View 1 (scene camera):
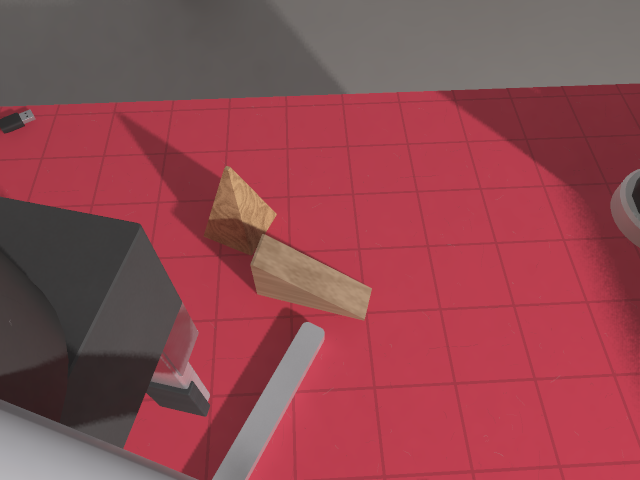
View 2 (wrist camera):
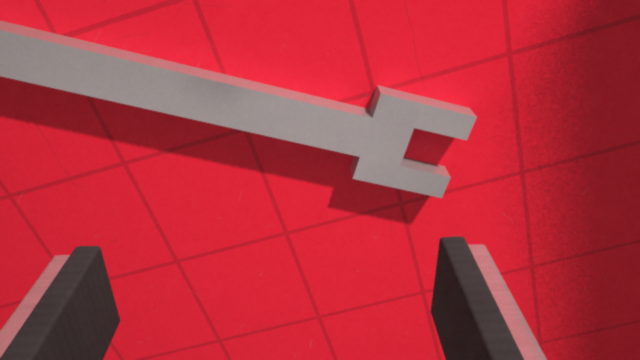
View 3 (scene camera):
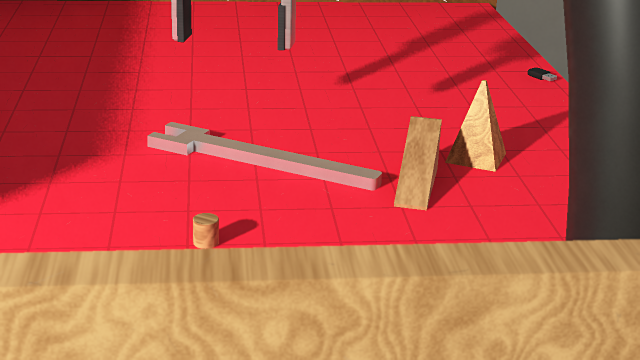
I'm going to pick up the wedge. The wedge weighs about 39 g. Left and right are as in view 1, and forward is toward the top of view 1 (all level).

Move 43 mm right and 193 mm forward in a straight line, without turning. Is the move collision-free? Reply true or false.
true
